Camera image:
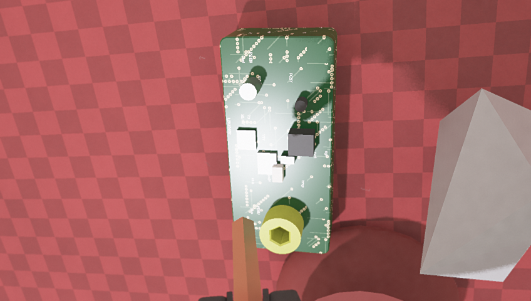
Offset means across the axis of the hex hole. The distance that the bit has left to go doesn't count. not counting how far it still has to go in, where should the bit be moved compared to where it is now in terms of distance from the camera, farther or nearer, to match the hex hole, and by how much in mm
farther, 20.3 mm

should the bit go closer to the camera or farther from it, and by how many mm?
farther from the camera, 20.3 mm

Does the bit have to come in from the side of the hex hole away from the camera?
No

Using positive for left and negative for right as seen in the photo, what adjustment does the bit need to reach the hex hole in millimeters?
-11.0 mm

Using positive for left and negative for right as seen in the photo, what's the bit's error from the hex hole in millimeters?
+11.0 mm

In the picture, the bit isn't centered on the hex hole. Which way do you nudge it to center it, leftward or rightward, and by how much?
Rightward, 11.0 mm

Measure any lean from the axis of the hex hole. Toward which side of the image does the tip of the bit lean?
Left

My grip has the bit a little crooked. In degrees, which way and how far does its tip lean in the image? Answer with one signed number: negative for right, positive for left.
15°

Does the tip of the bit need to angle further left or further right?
Further right

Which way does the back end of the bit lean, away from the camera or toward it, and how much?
Toward the camera, 5 degrees.

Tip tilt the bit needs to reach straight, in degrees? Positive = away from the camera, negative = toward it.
-5°

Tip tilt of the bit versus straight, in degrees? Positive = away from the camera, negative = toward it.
+5°
